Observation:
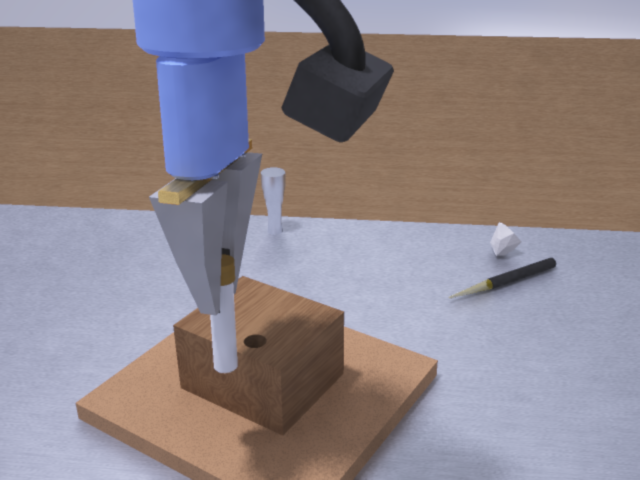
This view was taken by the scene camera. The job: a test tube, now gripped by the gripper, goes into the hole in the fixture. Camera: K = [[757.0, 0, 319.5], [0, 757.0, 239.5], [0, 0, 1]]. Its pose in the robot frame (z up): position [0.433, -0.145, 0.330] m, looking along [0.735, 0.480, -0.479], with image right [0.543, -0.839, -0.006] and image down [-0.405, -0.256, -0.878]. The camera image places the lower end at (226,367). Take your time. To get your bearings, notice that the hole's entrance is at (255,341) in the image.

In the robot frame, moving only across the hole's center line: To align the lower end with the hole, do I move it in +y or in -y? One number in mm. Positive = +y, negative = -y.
3.2

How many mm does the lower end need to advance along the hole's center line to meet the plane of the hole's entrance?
2.4 mm

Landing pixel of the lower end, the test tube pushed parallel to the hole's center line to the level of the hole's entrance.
(226,370)

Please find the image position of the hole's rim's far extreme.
(254,334)

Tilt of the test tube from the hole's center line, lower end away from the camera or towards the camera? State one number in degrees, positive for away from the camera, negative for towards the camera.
-4

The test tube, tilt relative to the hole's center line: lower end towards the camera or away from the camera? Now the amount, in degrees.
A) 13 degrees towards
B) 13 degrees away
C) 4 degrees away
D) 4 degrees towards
D

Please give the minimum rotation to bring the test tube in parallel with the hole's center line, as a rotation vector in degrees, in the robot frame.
[2, -4, 0]

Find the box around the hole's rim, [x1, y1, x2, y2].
[243, 334, 266, 348]

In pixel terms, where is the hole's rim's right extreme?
(266,340)

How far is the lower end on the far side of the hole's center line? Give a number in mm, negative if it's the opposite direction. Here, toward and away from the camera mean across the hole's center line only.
-25.6

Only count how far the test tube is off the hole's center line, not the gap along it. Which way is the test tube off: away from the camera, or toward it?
toward

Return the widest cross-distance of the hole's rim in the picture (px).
23 px

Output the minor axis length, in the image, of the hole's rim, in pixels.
14 px

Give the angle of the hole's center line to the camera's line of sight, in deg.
54 degrees

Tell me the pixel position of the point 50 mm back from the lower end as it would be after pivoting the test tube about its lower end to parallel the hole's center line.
(219,291)

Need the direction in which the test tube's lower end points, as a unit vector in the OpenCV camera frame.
[0.00, 0.91, 0.41]
